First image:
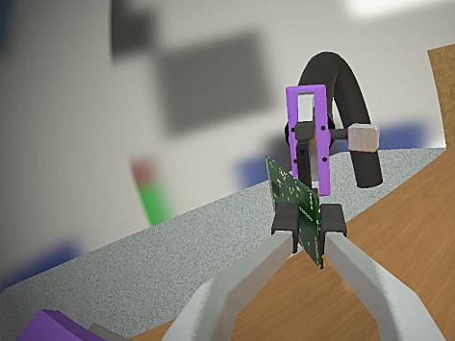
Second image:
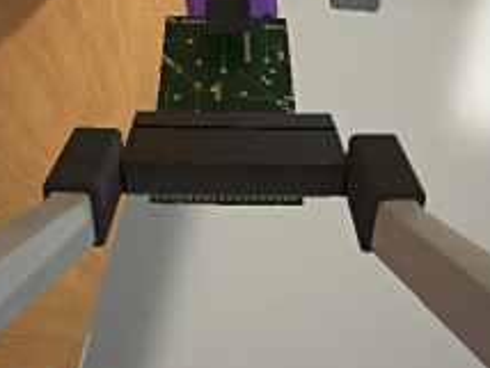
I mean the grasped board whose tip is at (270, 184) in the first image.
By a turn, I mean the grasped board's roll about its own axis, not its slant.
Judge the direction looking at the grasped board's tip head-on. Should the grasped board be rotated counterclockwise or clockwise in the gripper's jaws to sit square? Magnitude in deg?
7 degrees counterclockwise
